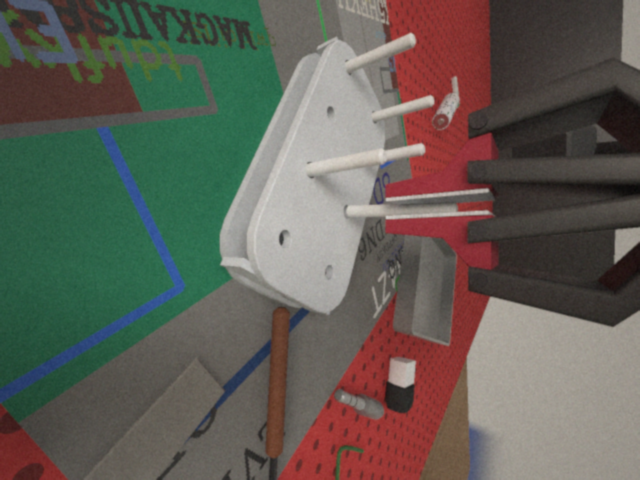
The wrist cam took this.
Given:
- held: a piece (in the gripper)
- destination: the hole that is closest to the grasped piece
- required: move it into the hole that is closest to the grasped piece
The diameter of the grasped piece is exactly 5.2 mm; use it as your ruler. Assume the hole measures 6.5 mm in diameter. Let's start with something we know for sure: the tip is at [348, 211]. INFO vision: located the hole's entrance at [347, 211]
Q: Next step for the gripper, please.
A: Tilt the piece's tail end 3 degrees toward the top of the picture, pivoting on its tip. Move the piece 2.4 mm away from the viewer. Then push it straight in.
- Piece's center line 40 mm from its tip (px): [438, 209]
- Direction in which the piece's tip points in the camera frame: [-0.80, -0.04, 0.60]
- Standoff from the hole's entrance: 2.0 mm
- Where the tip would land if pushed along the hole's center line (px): [344, 211]
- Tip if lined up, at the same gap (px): [350, 211]
